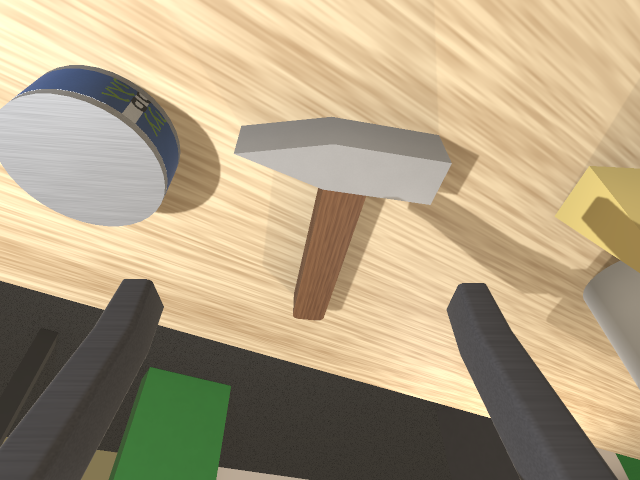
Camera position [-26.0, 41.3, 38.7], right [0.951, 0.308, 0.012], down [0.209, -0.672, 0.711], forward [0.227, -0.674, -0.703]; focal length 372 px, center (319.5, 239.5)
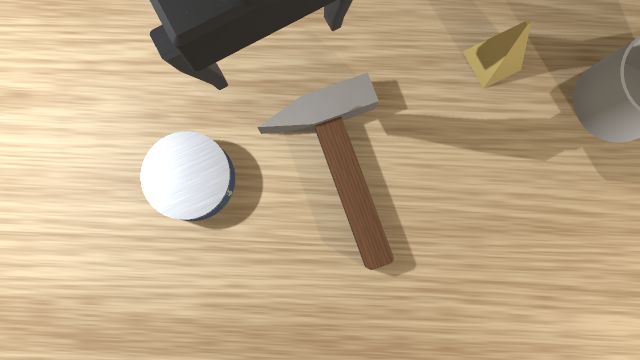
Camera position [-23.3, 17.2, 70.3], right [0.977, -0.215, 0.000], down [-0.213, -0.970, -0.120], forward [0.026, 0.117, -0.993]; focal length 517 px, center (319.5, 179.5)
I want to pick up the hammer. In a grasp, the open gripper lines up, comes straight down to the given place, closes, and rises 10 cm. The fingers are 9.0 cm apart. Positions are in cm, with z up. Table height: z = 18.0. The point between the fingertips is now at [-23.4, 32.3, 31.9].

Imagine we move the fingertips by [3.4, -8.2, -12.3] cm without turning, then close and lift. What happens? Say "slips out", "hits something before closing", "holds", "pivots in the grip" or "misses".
pivots in the grip

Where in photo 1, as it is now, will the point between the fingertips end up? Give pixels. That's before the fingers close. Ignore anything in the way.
[321, 228]

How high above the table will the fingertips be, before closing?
1.5 cm
